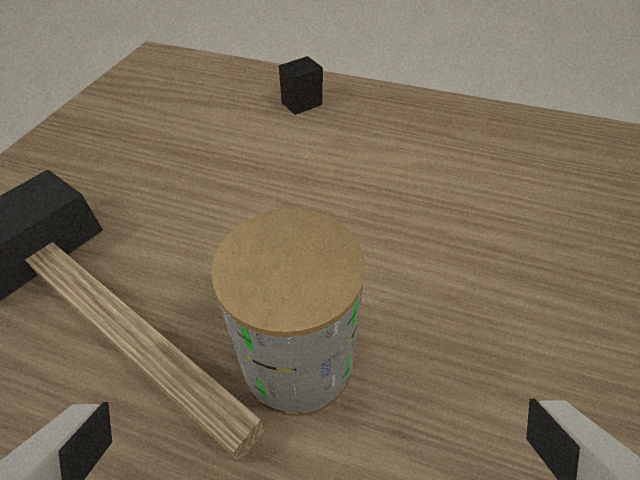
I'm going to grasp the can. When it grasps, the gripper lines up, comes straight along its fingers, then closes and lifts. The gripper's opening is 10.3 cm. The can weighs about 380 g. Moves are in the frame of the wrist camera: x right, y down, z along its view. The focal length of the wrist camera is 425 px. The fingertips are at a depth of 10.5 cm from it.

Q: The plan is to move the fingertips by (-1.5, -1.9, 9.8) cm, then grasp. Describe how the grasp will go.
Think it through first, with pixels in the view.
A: Open fingertips: (179, 293) and (395, 292)
Their height above the table: 10.3 cm
Way in: clear.
The fingers overlap it by 1.8 cm from their tips.
Width at the pads: 7.0 cm
Once gripped, the pads press on it about 15° from head-on.
Weight: about 380 g
Center of mass: (294, 319)
The pads can hold that.
Answer: It's held firmly, and lifts cleanly.
